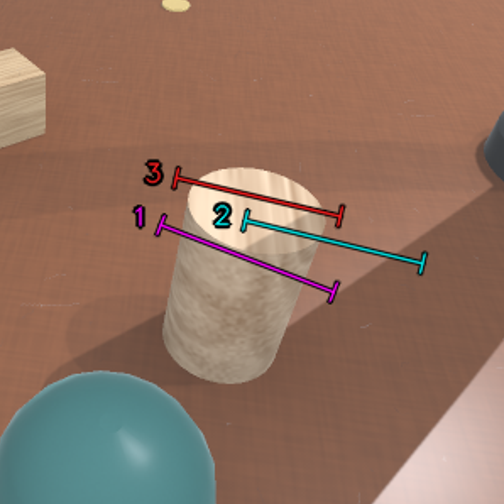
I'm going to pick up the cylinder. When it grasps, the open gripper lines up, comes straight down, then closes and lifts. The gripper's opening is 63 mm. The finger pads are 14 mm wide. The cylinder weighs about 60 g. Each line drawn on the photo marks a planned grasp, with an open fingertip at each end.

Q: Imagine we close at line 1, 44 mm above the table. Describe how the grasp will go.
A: It's held firmly, and lifts cleanly.
